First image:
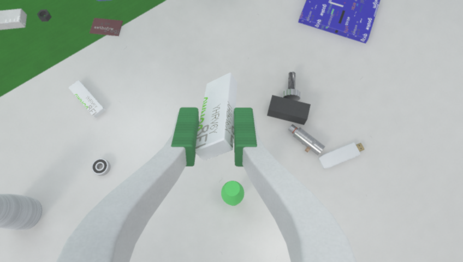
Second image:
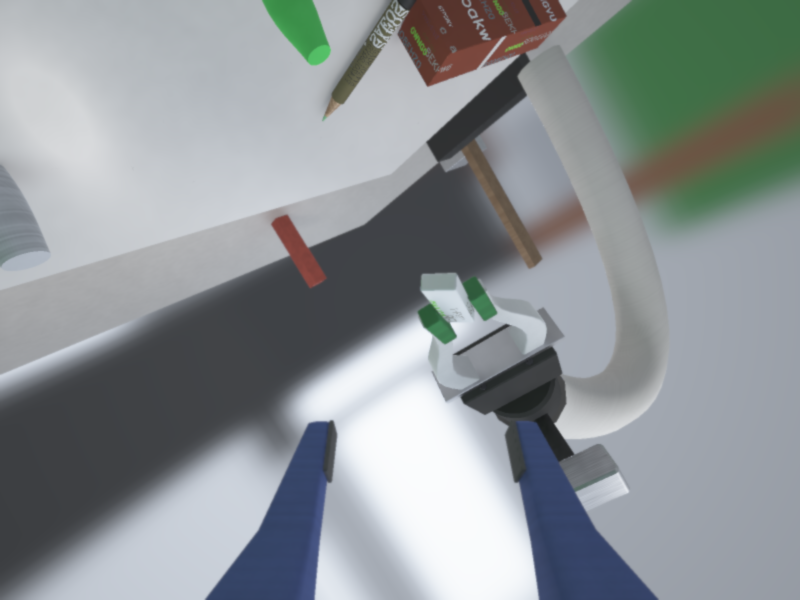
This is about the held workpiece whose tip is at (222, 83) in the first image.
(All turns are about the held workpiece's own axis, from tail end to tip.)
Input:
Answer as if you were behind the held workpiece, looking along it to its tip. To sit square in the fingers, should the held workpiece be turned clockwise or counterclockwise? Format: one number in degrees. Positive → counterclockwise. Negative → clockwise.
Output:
-31.2
